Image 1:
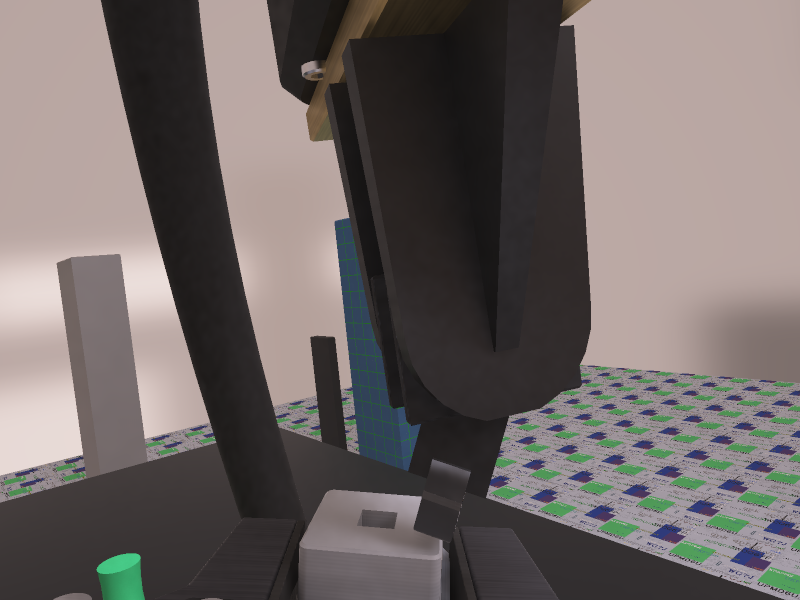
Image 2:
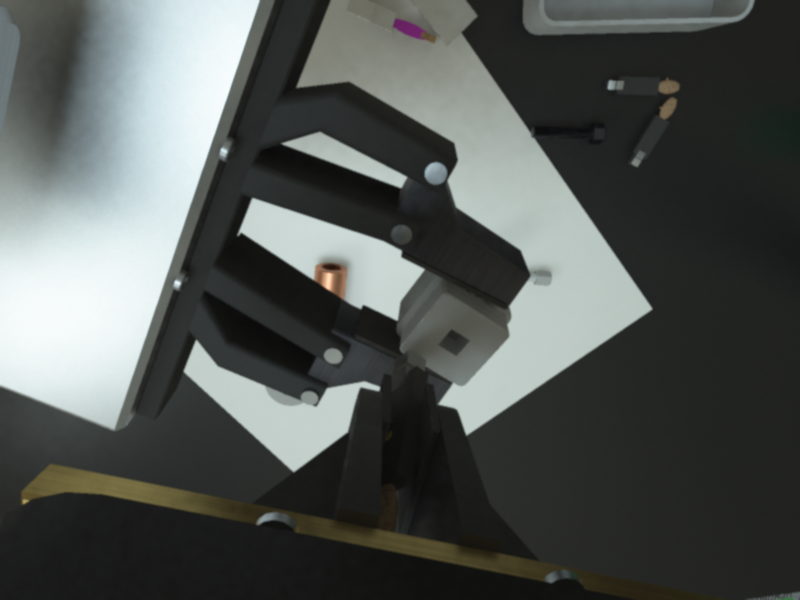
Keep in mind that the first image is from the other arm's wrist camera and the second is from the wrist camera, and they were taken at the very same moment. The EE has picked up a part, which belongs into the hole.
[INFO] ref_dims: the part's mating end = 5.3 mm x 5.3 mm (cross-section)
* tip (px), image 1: (434, 529)
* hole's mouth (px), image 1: (377, 518)
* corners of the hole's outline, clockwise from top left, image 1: (362, 509), (397, 512), (394, 528), (356, 525)
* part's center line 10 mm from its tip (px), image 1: (453, 460)
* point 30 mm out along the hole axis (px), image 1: (386, 319)
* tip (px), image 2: (411, 359)
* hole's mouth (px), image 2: (454, 342)
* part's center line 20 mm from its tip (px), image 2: (398, 426)
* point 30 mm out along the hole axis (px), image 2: (457, 428)
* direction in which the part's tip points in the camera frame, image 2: [0.15, -0.62, 0.77]
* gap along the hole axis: 2.2 mm
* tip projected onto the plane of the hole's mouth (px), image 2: (411, 353)
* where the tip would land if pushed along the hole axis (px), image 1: (433, 545)

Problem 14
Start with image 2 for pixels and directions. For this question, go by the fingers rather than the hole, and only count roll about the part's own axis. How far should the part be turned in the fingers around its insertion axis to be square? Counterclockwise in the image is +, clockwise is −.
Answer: 27°

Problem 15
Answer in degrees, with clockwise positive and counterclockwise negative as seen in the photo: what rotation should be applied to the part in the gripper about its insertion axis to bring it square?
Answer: -27°

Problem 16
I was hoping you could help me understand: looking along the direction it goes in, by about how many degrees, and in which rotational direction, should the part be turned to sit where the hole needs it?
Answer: 8° counterclockwise

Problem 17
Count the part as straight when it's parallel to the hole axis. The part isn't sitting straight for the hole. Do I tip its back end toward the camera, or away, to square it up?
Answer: Toward

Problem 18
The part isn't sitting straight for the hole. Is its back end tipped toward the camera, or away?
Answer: Away

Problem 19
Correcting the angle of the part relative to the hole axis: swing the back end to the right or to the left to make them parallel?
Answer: right

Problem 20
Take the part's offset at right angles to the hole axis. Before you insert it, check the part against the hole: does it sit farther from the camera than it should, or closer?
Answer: Farther

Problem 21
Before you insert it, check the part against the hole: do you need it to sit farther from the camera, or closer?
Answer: Closer
